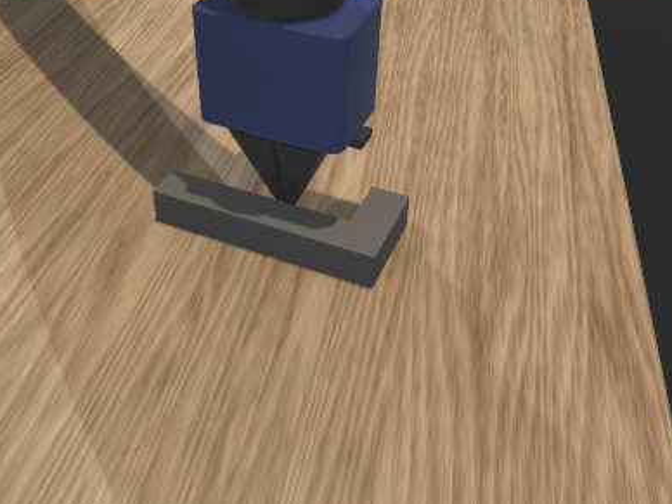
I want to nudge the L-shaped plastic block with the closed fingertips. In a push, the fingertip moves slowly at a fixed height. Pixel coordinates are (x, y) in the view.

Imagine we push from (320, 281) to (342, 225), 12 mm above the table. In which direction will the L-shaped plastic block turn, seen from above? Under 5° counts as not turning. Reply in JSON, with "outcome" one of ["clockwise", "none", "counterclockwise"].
{"outcome": "counterclockwise"}
